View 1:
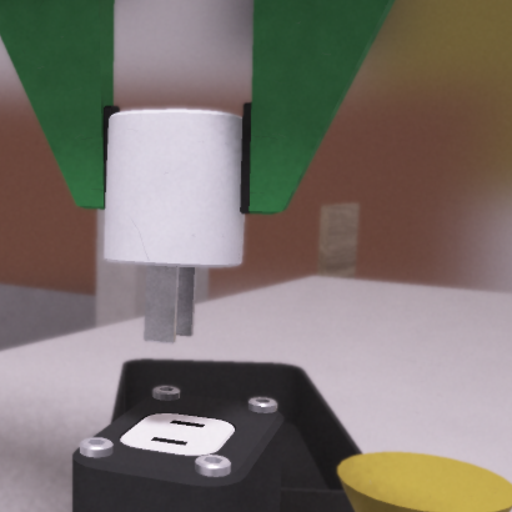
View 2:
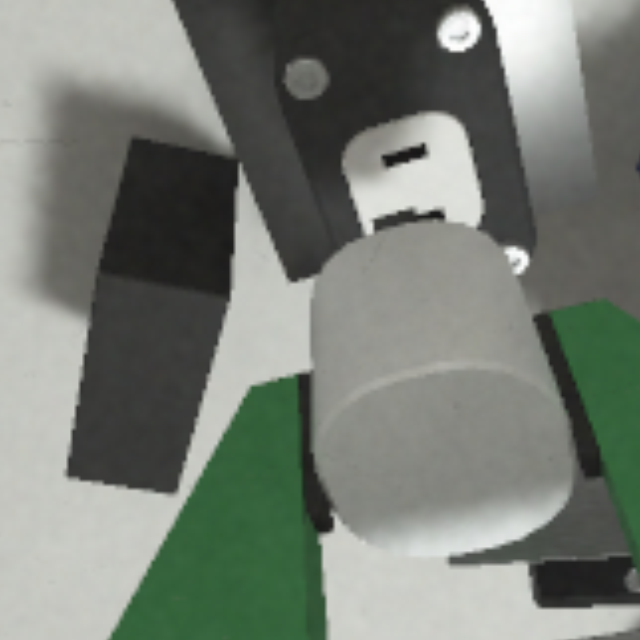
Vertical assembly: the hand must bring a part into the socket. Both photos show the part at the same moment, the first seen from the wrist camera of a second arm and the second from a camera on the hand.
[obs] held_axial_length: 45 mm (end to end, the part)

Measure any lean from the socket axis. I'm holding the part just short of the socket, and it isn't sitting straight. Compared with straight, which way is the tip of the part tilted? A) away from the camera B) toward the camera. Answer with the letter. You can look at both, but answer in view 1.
B
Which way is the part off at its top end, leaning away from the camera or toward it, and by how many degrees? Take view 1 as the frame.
Away from the camera, 4°
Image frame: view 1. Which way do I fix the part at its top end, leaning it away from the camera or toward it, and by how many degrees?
Toward the camera, 4°
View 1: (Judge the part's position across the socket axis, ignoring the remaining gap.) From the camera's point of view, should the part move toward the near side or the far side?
Toward the near side.
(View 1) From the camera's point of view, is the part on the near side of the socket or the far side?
The far side.
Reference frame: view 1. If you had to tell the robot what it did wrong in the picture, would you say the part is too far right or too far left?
I'd say it's too far left.
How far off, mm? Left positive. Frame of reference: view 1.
2.6 mm
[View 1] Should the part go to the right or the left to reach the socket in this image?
The right
